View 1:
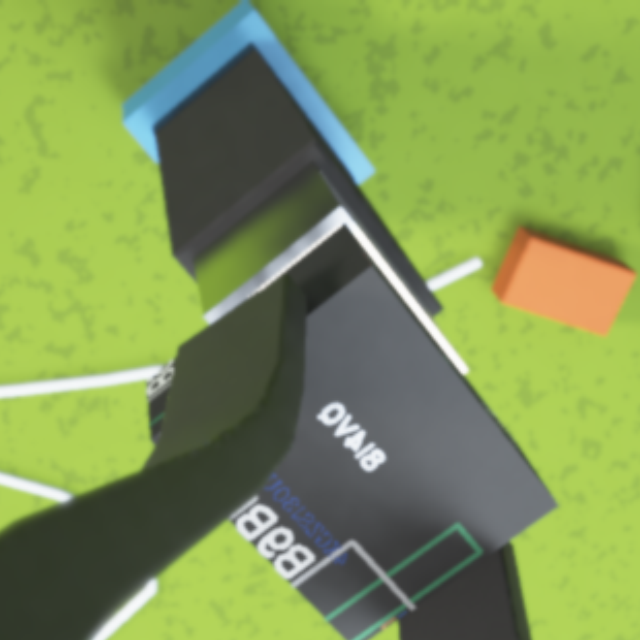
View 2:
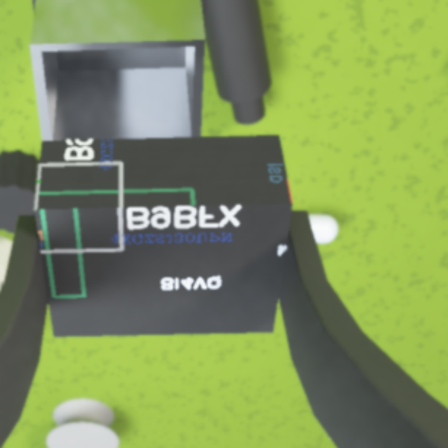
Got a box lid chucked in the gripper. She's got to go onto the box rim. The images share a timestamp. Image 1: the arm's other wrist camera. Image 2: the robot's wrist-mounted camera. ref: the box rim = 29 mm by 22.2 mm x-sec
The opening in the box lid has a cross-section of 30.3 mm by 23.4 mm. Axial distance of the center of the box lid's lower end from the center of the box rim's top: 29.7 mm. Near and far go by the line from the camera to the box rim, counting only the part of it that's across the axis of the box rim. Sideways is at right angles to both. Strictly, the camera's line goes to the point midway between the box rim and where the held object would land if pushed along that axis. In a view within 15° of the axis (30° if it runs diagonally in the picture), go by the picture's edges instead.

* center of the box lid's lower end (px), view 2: (160, 205)
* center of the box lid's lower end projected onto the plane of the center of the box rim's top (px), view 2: (155, 89)
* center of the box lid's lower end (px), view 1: (338, 412)
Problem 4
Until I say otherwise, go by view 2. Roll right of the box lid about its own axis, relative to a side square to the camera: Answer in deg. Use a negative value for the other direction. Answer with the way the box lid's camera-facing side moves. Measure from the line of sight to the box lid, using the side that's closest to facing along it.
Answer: 2
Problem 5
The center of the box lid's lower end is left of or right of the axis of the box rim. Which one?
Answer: right
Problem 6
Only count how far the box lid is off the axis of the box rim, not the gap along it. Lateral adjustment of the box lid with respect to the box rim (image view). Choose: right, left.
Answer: Left
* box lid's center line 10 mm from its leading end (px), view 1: (354, 454)
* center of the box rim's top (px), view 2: (119, 97)
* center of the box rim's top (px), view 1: (339, 344)
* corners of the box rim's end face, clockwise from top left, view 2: (30, 44), (205, 39), (200, 145), (43, 149)
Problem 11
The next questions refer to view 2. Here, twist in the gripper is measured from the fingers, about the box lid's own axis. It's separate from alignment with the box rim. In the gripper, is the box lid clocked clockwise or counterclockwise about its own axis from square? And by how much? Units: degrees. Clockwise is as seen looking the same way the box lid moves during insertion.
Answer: 0 degrees
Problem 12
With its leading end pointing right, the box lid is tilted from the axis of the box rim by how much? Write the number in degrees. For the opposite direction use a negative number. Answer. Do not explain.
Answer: 0
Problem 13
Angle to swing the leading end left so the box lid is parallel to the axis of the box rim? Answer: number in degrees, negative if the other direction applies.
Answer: 0
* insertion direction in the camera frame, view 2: [0.00, -0.74, 0.67]
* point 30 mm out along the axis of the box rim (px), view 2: (119, 215)
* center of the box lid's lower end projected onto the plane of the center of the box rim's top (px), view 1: (301, 317)
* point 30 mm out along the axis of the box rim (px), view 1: (383, 444)
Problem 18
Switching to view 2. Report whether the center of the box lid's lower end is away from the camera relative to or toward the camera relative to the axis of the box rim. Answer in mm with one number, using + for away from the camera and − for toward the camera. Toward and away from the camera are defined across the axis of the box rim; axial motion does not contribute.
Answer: -1.6
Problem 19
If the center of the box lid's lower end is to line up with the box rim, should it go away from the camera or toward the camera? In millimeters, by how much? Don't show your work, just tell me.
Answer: away, 1.6 mm
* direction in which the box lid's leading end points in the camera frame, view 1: [-0.13, -0.48, 0.87]
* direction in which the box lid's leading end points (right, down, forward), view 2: [0.00, -0.74, 0.67]
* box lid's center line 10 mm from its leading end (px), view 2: (162, 253)
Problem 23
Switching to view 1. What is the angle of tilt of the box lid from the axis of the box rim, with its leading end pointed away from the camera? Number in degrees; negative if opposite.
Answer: 0
